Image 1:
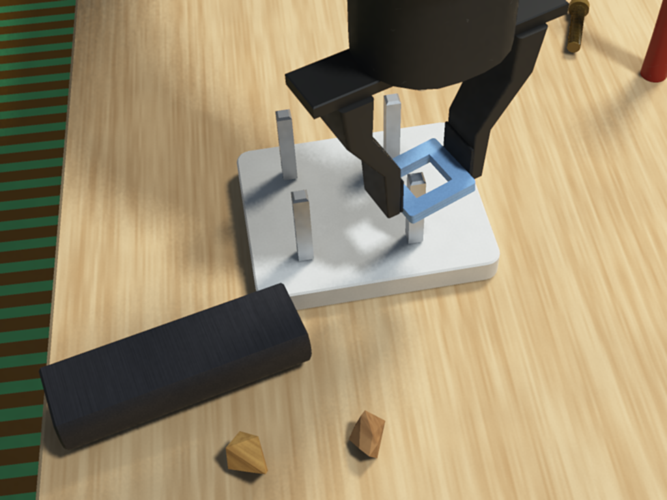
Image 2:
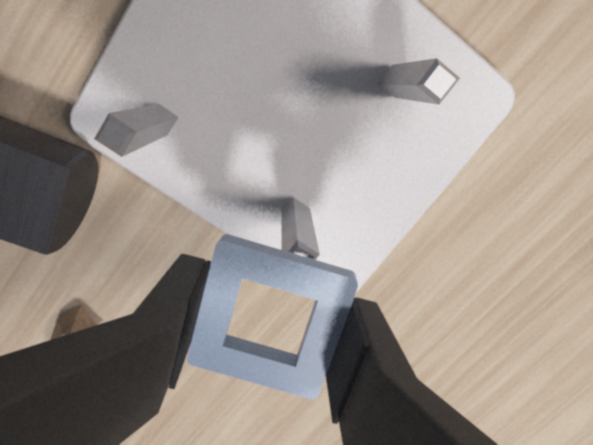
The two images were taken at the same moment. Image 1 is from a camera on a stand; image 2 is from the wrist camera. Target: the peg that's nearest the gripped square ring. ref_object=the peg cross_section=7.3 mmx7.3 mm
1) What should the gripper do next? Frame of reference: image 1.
Swing the gripped square ring's back end 5° right, pivoting on its leading end. Turn it 20° clockwise, as seen from its back end. Shift the gripped square ring 12.3 mm away from the camera. Then guide it straight on.

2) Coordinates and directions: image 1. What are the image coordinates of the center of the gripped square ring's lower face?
(423, 184)

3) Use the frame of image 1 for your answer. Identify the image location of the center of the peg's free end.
(416, 177)

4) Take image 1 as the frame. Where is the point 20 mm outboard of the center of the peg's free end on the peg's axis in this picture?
(418, 146)

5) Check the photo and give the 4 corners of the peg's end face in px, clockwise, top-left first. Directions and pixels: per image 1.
(409, 173), (421, 172), (423, 180), (412, 182)

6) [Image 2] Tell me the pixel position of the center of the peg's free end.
(300, 259)

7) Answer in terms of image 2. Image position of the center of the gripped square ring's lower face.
(271, 312)

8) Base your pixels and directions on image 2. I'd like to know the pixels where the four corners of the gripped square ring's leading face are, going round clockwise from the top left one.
(222, 231), (357, 271), (316, 386), (191, 351)

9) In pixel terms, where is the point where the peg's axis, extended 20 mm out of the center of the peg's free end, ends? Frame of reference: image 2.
(304, 296)

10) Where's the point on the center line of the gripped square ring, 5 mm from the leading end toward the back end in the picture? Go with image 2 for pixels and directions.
(269, 323)

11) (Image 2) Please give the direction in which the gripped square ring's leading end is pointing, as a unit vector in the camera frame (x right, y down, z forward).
[0.05, -0.27, 0.96]

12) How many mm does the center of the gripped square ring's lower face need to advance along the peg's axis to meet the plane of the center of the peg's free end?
9.0 mm

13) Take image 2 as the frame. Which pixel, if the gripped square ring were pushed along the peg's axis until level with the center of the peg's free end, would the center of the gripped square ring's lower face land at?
(272, 295)

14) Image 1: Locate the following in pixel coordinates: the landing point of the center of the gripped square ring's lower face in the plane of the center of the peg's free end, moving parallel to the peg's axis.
(423, 197)

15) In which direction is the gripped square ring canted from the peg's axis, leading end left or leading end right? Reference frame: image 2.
right
